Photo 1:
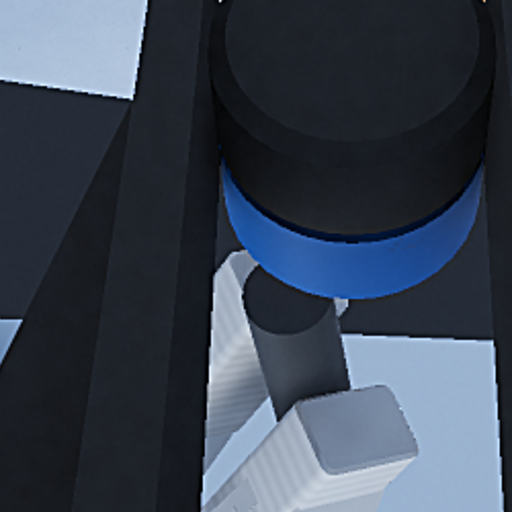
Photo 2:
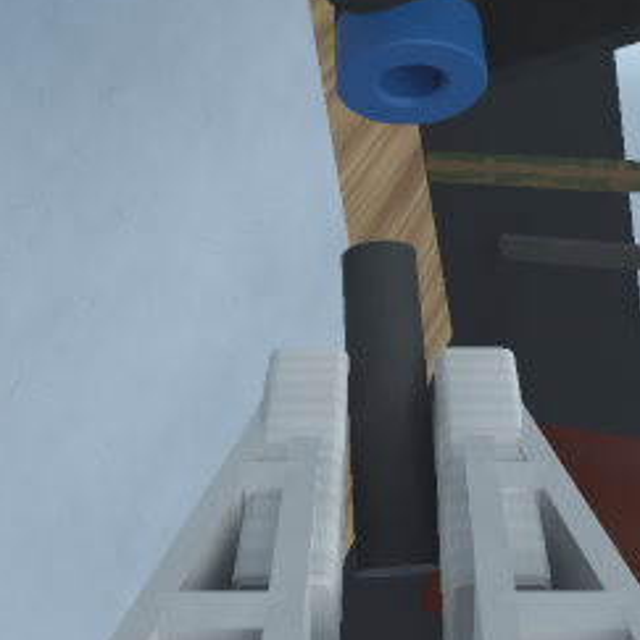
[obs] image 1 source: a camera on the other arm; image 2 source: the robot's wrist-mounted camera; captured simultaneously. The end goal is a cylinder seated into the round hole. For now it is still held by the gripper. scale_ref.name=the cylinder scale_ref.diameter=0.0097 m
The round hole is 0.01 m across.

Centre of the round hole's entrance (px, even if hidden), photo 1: (352, 186)
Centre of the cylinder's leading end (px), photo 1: (287, 293)
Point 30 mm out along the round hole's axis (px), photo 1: (352, 330)
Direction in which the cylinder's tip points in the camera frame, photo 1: [-0.08, -0.57, -0.82]
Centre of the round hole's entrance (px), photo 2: (411, 86)
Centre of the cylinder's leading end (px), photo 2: (378, 254)
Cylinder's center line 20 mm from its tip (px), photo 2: (390, 421)
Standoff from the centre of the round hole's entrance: 28.7 mm
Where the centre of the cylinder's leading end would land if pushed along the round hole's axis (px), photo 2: (370, 70)
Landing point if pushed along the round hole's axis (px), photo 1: (277, 152)
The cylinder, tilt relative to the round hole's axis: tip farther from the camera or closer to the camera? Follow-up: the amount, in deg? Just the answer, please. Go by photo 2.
4° closer
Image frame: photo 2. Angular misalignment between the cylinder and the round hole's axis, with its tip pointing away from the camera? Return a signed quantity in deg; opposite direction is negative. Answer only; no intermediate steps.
-4
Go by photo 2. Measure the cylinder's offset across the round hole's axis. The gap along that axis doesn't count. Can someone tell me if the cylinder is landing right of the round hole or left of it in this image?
It's landing left of it.
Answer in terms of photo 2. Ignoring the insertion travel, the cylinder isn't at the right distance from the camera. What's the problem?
It's too close to the camera.
